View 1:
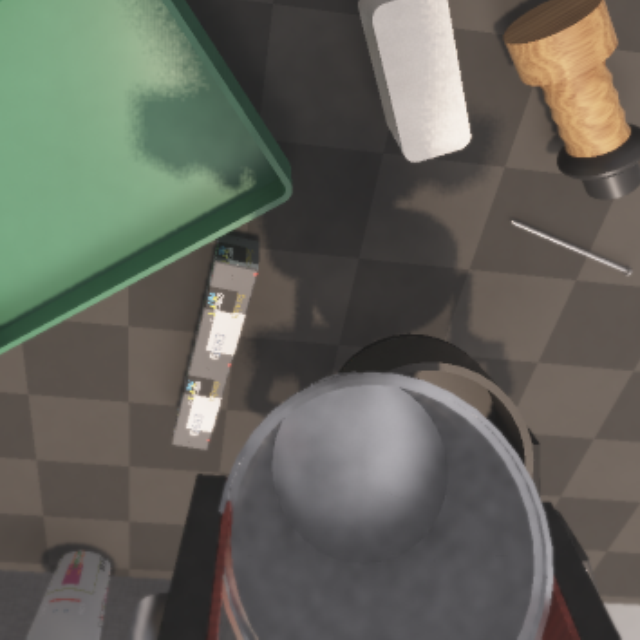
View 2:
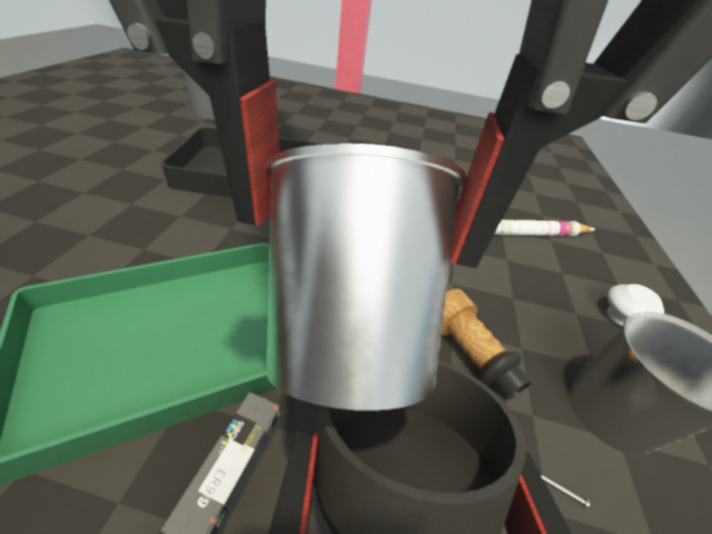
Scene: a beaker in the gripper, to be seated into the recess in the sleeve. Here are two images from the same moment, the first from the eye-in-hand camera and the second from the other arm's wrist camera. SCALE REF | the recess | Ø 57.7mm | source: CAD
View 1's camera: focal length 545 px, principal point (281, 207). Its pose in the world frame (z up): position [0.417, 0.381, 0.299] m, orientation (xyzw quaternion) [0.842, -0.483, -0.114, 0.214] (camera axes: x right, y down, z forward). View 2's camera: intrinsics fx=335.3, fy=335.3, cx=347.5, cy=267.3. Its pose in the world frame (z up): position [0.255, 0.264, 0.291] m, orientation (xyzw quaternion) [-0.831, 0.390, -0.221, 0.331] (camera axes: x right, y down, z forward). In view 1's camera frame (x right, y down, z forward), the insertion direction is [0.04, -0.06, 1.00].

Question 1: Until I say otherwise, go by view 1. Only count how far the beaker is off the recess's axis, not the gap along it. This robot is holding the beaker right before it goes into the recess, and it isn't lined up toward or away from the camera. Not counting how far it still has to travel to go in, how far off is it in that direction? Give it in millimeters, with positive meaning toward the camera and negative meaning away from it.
+9.8 mm
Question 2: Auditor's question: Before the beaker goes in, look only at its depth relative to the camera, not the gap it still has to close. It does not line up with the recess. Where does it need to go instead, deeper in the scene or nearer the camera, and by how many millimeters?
Deeper in the scene, 9.8 mm
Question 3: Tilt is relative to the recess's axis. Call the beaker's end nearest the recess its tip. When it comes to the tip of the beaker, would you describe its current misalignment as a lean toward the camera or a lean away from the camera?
Away
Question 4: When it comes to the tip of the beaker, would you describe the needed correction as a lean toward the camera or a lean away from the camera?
Toward
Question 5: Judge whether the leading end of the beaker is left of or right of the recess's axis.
left
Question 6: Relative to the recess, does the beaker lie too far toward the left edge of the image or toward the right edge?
It lies too far toward the left edge.
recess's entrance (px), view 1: (430, 462)
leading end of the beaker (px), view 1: (358, 465)
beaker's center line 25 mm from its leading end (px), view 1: (364, 488)
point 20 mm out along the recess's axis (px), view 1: (447, 500)
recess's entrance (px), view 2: (418, 407)
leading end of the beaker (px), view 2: (350, 372)
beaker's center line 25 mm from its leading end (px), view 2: (356, 295)
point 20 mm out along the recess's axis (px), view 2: (429, 353)
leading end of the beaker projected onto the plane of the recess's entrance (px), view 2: (348, 392)
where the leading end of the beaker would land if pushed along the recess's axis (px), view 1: (355, 451)
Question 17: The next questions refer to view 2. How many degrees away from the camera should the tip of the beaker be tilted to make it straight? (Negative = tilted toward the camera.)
16°
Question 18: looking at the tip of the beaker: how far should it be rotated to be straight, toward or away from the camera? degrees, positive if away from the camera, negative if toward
+16°
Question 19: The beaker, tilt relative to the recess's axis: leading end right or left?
right
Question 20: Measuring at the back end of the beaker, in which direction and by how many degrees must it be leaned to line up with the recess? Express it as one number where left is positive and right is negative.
-4°
